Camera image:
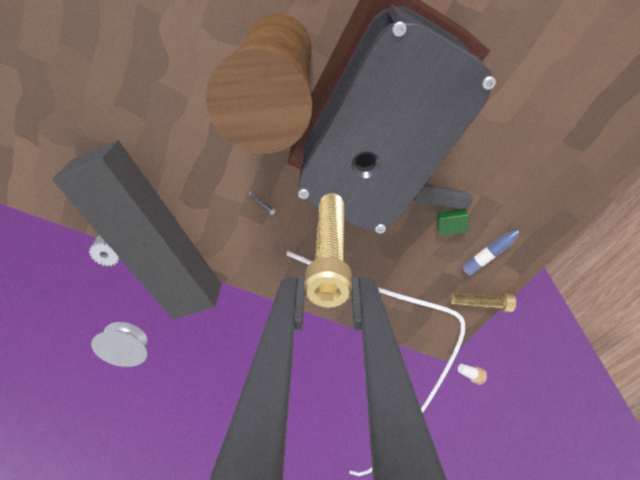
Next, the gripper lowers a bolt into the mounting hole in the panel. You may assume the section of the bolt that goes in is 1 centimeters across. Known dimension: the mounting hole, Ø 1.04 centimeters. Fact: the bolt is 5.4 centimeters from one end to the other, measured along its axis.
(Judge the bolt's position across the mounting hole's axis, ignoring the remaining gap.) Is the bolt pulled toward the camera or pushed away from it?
pulled
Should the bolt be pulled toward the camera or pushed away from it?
pushed
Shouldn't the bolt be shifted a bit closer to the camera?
No
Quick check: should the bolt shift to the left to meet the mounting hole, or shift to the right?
It should shift to the right.
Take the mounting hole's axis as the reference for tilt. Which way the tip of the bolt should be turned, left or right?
It should be turned to the left.
